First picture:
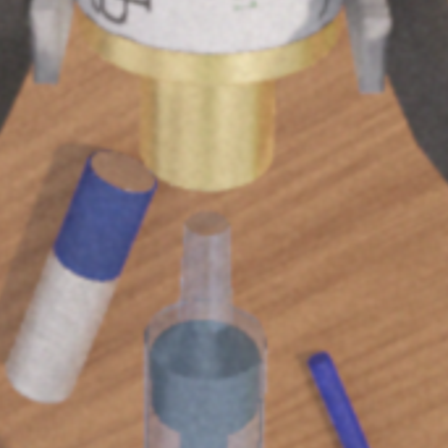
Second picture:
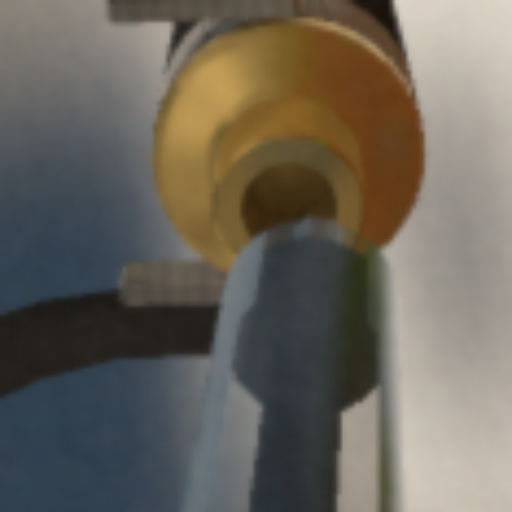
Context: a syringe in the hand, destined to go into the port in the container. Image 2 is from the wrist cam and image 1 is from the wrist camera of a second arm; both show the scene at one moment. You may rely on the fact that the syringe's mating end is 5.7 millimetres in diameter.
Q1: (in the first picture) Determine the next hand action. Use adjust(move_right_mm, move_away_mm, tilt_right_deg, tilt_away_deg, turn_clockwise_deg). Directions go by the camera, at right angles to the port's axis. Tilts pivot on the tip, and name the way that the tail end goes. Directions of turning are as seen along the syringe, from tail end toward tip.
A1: adjust(-0.2, -2.2, 0, 3, 0)
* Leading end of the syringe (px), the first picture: (206, 223)
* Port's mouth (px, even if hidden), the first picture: (206, 154)
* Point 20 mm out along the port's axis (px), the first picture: (203, 314)
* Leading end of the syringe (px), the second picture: (316, 242)
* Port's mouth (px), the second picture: (288, 209)
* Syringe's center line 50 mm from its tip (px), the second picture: (293, 502)
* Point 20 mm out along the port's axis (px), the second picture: (290, 286)
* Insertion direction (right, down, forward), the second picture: [0.06, -0.38, 0.92]
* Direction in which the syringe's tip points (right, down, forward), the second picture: [0.11, -0.38, 0.92]
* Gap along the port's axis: 10.0 mm
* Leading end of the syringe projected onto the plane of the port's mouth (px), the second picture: (314, 206)
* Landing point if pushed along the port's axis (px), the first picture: (208, 142)
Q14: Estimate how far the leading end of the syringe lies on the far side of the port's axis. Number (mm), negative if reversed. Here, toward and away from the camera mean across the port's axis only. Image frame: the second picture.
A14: -0.1
